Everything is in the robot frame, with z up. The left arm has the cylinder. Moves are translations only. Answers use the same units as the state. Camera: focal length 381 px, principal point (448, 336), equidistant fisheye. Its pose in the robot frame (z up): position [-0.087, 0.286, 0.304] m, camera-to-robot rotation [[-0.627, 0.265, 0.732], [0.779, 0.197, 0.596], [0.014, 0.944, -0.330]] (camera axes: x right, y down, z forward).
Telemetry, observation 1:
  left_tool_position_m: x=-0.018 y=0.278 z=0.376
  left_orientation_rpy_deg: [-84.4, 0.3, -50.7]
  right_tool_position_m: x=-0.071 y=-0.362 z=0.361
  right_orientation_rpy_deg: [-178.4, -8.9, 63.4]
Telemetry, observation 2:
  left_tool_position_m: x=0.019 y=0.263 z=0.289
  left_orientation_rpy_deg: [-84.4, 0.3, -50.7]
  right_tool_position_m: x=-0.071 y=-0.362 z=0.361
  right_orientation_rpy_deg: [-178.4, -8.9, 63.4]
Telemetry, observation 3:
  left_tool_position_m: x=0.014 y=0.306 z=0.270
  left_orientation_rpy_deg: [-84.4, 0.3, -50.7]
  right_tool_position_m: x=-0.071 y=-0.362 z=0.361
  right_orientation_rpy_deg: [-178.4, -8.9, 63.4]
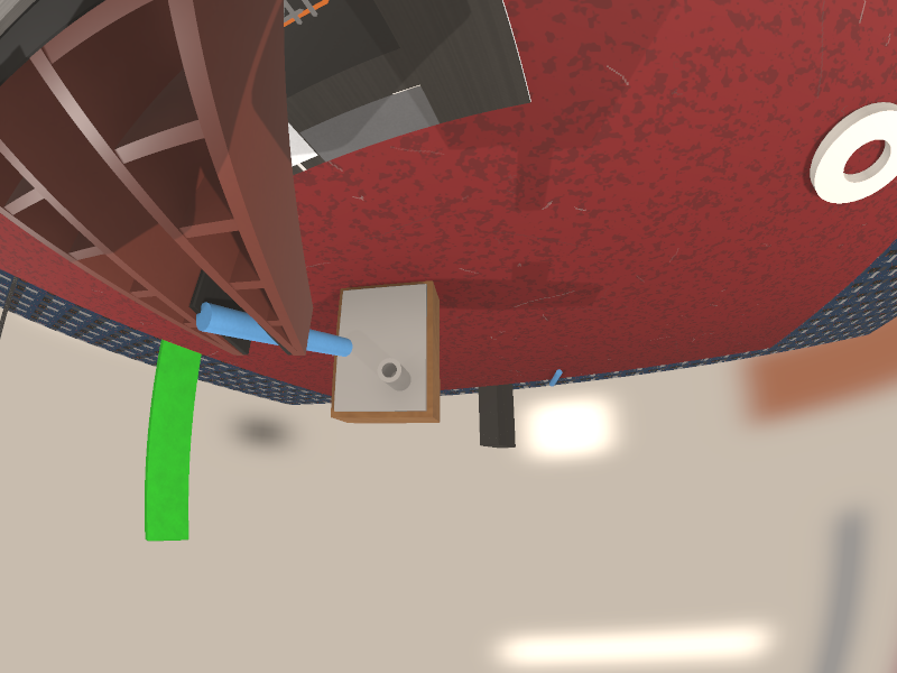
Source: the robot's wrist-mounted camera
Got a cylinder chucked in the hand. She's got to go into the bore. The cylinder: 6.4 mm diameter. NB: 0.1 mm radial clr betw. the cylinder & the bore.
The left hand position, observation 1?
x=-0.018 y=0.278 z=0.376

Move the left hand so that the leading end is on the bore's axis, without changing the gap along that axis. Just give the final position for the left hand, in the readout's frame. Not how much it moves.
x=0.010 y=0.310 z=0.269

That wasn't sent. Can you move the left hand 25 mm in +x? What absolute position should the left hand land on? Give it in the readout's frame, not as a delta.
x=0.039 y=0.306 z=0.270

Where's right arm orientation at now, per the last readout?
[-178.4, -8.9, 63.4]
